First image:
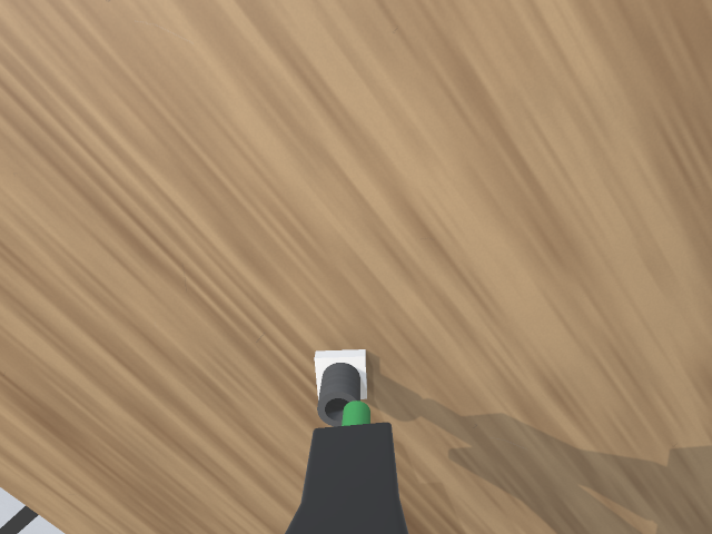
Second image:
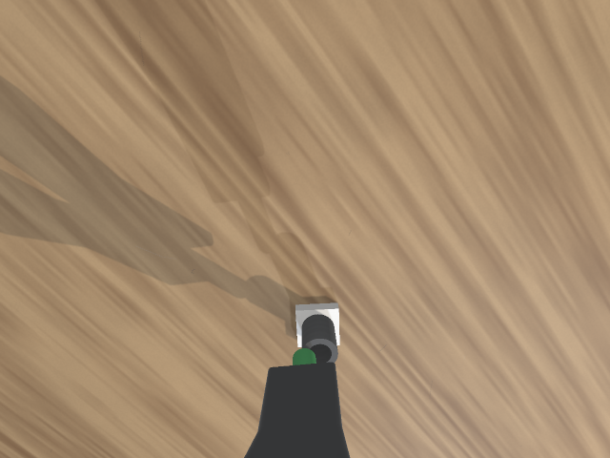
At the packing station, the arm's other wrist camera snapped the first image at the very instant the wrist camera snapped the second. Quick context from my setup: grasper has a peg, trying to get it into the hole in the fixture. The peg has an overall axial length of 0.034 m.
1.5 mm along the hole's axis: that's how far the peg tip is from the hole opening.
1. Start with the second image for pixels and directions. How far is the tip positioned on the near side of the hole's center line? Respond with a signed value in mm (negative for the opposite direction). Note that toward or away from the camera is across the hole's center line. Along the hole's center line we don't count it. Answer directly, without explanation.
-0.3
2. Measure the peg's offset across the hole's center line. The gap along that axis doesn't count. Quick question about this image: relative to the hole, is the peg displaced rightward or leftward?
It's displaced leftward.
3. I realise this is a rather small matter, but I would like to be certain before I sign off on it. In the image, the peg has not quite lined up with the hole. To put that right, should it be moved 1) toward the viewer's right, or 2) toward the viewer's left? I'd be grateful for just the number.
1
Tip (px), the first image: (356, 411)
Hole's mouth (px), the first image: (338, 409)
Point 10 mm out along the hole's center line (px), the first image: (336, 432)
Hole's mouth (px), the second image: (319, 354)
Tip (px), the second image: (304, 358)
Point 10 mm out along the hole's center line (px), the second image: (321, 373)
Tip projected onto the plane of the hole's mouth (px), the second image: (304, 355)
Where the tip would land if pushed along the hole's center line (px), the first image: (357, 408)
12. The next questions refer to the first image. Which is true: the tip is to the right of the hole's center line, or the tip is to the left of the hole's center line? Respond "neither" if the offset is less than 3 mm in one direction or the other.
Right
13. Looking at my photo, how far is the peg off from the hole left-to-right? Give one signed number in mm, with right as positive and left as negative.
+5.8 mm
